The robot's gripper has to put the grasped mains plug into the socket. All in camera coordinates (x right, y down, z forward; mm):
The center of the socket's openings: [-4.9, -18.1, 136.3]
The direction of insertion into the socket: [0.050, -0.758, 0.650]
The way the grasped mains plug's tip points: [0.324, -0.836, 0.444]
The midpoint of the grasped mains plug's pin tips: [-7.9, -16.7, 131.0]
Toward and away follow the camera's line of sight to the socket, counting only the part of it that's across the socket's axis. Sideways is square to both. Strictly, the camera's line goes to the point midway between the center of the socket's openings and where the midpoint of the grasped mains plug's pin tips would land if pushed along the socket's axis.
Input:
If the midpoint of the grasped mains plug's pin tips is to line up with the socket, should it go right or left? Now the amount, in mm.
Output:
3.2 mm right

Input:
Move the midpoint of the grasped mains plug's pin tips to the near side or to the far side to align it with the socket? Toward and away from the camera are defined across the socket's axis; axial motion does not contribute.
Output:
Far side

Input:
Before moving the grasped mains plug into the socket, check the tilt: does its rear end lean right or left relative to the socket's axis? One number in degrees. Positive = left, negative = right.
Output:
14

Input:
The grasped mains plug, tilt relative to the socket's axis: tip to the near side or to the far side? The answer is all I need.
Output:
Near side
